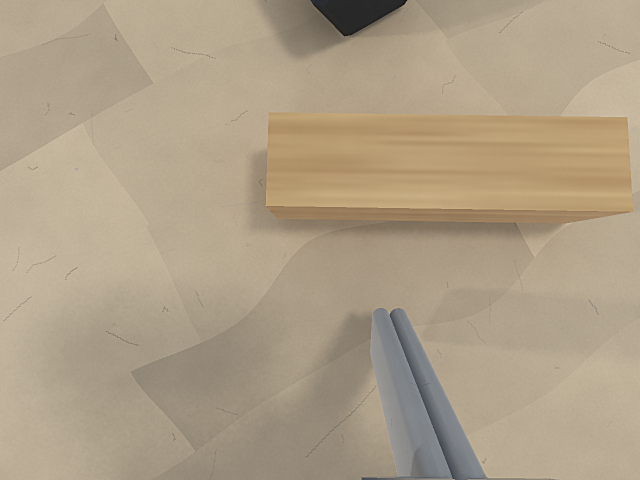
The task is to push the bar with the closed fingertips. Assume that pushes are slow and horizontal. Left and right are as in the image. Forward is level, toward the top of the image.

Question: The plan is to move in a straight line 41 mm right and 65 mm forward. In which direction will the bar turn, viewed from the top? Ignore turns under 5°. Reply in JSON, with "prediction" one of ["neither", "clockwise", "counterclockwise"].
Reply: {"prediction": "counterclockwise"}
